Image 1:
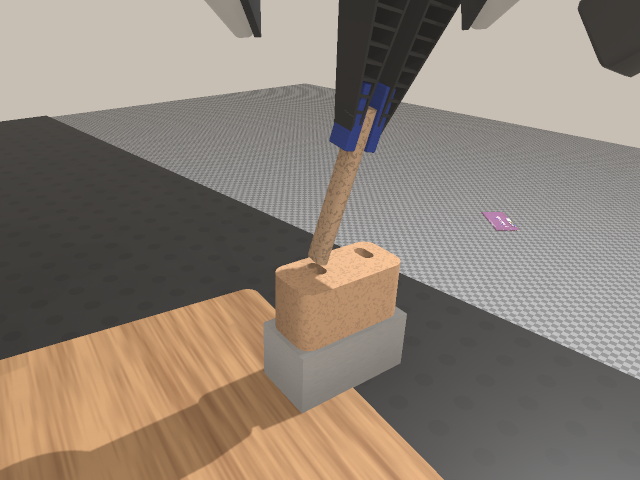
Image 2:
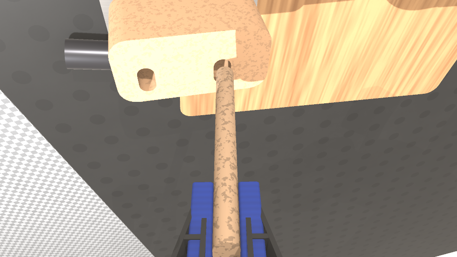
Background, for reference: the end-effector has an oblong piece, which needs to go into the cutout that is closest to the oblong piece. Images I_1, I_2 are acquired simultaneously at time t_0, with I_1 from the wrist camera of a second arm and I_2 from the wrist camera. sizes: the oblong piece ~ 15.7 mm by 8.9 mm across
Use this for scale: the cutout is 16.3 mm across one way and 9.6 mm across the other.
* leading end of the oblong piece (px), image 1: (317, 259)
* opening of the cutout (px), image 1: (316, 268)
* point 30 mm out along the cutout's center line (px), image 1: (317, 226)
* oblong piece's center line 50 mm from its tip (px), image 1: (339, 187)
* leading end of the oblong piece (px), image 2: (224, 79)
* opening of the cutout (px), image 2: (222, 71)
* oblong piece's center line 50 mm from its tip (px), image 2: (225, 145)
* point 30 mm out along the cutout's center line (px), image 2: (234, 110)
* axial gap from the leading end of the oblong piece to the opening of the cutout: 7.4 mm
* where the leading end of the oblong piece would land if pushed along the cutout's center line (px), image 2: (222, 70)
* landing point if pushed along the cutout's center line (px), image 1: (317, 269)
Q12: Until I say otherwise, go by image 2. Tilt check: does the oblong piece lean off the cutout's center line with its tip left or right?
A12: right
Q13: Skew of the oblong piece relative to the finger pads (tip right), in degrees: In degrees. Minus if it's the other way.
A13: 0.0
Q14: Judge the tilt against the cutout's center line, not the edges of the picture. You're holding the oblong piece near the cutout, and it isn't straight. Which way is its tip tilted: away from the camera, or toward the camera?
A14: away
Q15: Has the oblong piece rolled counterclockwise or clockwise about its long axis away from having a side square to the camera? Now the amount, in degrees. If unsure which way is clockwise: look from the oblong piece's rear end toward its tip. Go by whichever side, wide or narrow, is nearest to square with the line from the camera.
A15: 0.0 degrees
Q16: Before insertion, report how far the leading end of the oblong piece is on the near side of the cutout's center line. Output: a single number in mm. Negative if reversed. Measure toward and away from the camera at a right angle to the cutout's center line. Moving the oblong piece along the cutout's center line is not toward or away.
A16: 0.8
